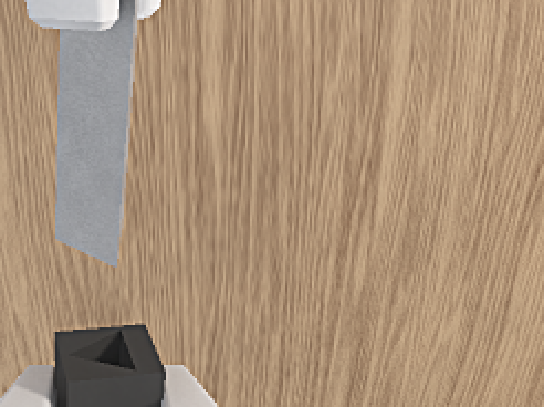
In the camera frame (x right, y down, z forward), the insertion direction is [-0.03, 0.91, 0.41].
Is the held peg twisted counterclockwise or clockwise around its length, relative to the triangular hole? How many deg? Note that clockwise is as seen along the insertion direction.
17 degrees clockwise
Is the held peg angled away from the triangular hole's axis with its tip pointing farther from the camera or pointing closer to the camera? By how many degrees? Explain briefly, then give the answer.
If it were straight, the held peg would be seen about 62° from end-on
It's seen about 55° from end-on
Its tail end leans 62 - 55 = 7° closer to the camera, so its tip points farther from the camera
=> 7 degrees farther
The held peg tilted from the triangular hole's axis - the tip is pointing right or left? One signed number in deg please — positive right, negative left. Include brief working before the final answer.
Tip at (98, 243)
30 mm back along its center line: (107, 64)
If it were straight, that would be at (103, 55)
The difference has a component of 5.3 px right
At about 7.15 px/mm, that's 5.3 / 7.15 = 0.7 mm
Its tail end leans asin(0.7 / 30) = 1° that way, so its tip points left
=> -1
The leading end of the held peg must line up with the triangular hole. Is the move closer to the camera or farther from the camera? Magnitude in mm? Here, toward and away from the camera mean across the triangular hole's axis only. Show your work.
Tip at (98, 243), triangular hole at (108, 351)
Gap along the axis ≈ 21.4 mm
Pushed straight in, it lands at (95, 353)
Its miss has a component of 2.2 px closer to the camera
Scale that way ≈ 3.4 px/mm
Offset = 2.2 / 3.4 = 0.6 mm
=> 0.6 mm farther
